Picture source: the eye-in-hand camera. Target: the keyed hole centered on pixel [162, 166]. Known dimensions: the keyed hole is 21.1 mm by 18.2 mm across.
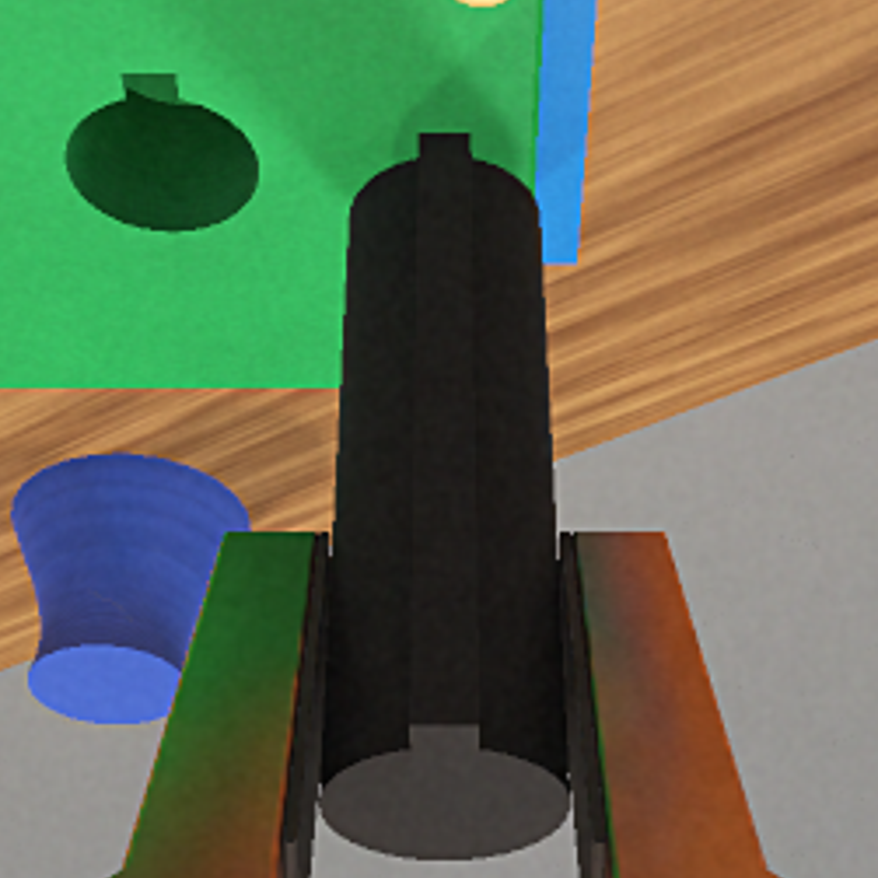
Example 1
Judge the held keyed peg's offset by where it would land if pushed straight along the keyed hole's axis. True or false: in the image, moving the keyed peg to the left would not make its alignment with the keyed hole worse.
True
